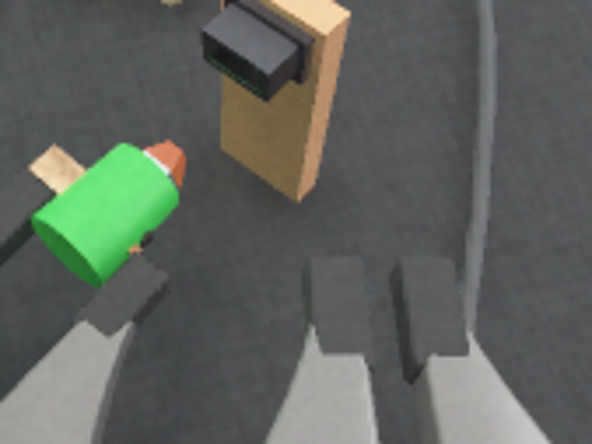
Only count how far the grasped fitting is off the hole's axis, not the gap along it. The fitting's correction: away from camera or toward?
Toward the camera.
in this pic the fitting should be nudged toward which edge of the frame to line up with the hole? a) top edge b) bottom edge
a
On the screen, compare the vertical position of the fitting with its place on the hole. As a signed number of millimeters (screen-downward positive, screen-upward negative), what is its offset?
+4 mm
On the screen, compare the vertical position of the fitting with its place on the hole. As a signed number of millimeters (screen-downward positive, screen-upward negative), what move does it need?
-4 mm
